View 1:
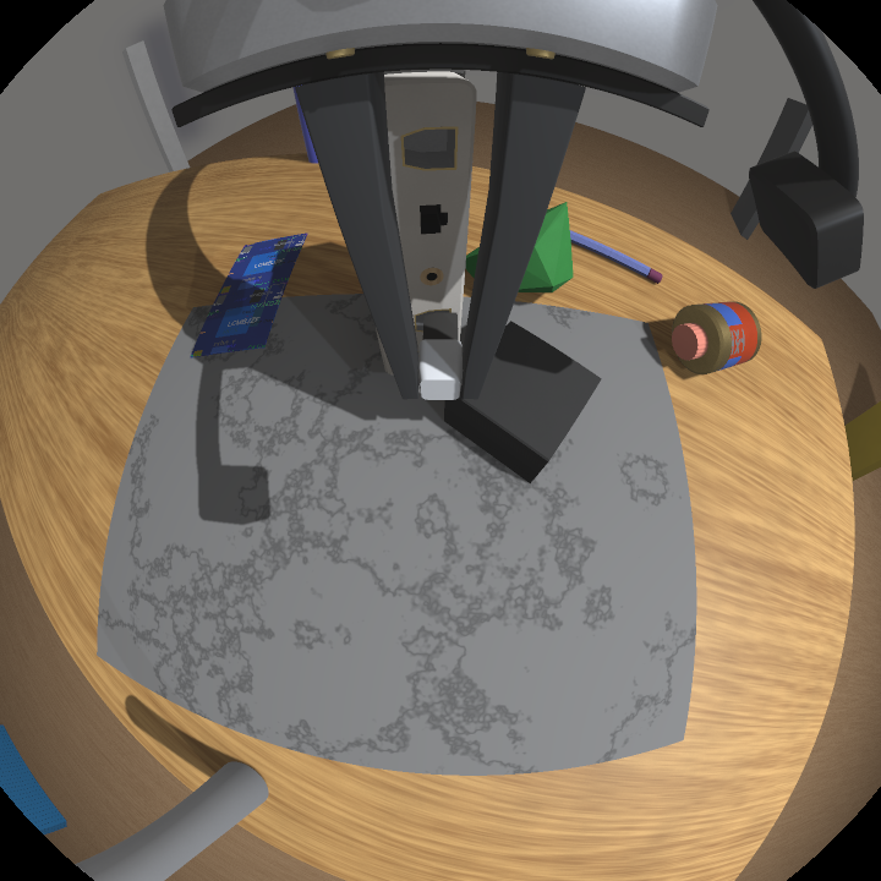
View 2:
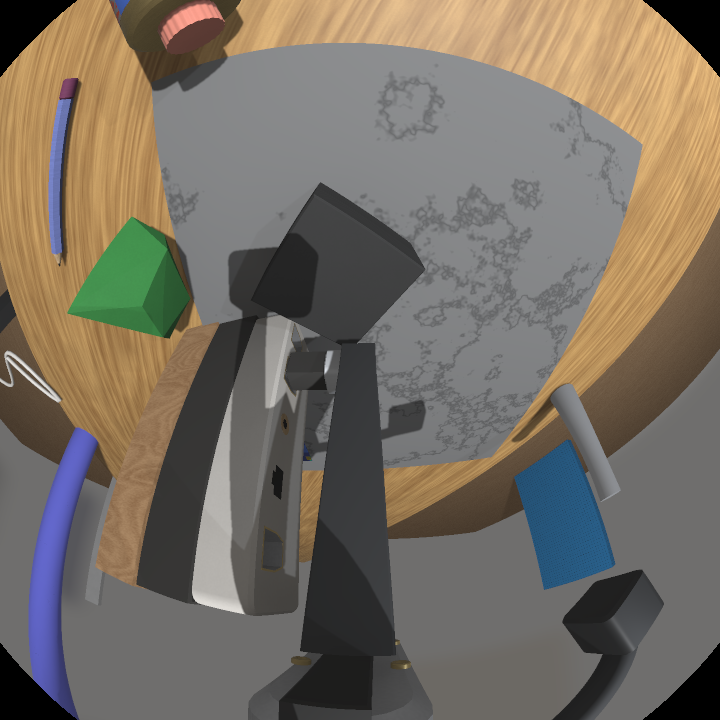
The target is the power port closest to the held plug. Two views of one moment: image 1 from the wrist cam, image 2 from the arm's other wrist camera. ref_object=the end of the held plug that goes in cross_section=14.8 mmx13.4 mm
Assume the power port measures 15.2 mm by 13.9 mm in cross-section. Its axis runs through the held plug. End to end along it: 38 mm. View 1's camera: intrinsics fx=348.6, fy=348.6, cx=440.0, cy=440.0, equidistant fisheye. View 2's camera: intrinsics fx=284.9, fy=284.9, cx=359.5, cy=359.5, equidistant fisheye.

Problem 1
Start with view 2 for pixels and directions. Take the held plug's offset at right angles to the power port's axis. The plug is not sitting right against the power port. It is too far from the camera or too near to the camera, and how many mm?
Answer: Too near to the camera, by 2.4 mm.

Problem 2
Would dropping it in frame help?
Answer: Yes

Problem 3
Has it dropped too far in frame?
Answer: No

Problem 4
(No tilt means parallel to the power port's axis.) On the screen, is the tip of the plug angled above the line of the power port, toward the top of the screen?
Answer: Yes
